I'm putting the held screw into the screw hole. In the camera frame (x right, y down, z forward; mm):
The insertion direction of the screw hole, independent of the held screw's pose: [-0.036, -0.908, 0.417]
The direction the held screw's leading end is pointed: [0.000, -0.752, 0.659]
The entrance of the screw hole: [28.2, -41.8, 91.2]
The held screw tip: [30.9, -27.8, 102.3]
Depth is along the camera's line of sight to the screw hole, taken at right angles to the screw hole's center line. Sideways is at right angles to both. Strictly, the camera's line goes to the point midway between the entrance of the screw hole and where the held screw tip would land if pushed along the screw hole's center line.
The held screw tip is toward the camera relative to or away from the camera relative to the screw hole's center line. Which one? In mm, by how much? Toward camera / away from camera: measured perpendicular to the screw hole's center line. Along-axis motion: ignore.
away, 15.5 mm
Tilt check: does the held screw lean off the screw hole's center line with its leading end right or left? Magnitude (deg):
left, 5°
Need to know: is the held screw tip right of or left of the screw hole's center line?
left
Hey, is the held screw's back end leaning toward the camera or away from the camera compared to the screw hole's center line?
toward
